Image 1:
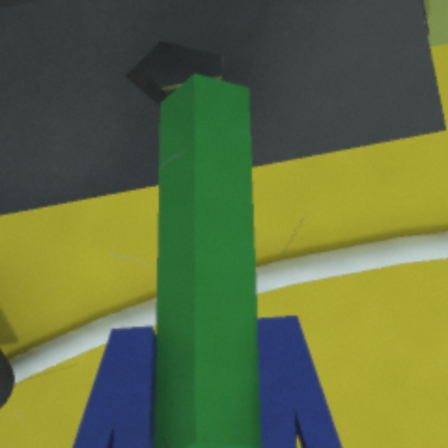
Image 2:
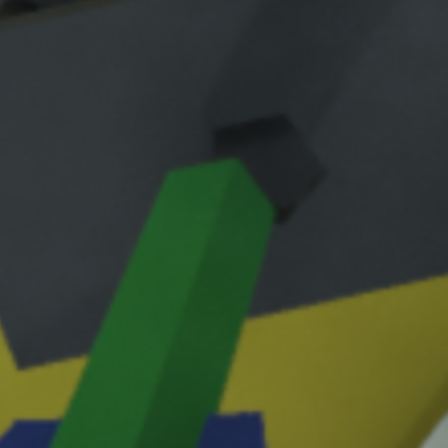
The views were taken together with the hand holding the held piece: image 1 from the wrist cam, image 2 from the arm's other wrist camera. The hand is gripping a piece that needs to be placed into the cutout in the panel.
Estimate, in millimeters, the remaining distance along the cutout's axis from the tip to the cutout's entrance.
5 mm
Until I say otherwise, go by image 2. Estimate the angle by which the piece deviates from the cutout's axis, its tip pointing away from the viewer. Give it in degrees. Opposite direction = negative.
0.0
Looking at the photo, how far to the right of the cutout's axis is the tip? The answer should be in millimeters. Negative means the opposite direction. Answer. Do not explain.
-3
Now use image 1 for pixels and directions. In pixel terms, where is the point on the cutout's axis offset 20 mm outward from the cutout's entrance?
x=178, y=206
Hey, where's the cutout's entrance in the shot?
x=179, y=77
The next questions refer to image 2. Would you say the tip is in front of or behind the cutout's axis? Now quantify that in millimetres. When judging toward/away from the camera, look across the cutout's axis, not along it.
behind, 2 mm
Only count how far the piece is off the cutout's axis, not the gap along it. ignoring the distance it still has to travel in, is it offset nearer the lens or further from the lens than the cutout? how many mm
further from the lens, 2 mm
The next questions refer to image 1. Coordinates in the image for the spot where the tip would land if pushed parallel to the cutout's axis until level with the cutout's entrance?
x=208, y=71
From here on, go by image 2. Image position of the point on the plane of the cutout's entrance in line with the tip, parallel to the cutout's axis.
x=226, y=177
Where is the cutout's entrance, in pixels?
x=262, y=168
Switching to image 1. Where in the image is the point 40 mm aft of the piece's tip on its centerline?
x=212, y=396
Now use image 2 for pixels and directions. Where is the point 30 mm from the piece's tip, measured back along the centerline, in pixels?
x=146, y=402
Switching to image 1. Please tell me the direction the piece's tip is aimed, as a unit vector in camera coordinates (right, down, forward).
[-0.11, -0.83, 0.54]
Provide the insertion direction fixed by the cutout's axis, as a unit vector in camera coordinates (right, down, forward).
[-0.11, -0.83, 0.54]
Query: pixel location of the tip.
x=208, y=100
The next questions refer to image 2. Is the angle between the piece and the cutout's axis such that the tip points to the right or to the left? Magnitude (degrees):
0.0 deg
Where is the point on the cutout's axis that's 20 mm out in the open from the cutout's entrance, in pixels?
x=226, y=283
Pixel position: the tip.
x=217, y=202
